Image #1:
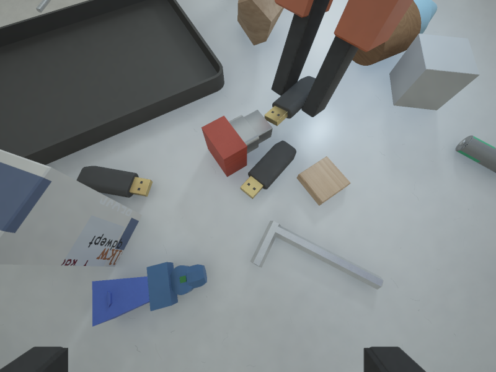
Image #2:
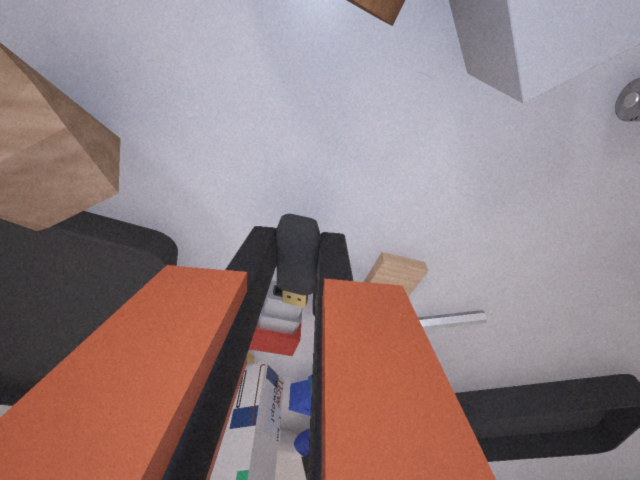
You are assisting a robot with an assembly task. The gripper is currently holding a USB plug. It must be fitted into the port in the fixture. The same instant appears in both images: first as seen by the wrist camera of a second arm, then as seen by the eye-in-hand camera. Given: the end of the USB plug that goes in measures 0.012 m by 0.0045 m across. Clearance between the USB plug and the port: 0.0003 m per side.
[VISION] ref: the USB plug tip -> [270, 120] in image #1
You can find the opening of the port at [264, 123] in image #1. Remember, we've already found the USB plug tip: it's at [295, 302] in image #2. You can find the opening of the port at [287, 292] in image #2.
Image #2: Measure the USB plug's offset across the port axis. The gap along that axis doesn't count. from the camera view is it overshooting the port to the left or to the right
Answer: to the right
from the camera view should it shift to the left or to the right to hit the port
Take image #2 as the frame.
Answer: to the left
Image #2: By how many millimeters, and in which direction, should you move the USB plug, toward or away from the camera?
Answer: 5.6 mm away from the camera
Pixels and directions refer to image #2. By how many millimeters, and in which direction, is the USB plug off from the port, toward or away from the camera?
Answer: 5.6 mm toward the camera
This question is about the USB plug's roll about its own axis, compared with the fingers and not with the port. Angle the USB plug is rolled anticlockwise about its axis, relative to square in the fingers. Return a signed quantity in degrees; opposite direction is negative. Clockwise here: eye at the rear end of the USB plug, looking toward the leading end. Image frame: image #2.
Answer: -12
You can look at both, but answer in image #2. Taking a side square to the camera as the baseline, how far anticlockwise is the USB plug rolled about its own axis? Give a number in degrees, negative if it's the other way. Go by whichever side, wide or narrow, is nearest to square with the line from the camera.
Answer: -16
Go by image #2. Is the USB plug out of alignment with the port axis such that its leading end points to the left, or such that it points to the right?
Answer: Right
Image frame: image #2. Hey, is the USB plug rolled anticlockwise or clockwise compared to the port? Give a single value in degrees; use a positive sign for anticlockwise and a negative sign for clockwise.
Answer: -14
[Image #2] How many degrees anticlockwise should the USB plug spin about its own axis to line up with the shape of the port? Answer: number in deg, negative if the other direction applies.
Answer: 14
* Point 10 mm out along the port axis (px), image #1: [275, 117]
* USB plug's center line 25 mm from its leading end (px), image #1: [292, 100]
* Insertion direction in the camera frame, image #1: [-0.83, 0.51, -0.20]
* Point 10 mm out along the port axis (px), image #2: [291, 280]
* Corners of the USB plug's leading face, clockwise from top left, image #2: [285, 296], [307, 301], [305, 308], [282, 302]
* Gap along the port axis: 1.8 mm
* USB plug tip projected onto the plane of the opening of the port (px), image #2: [294, 304]
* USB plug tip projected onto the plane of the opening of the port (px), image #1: [268, 121]
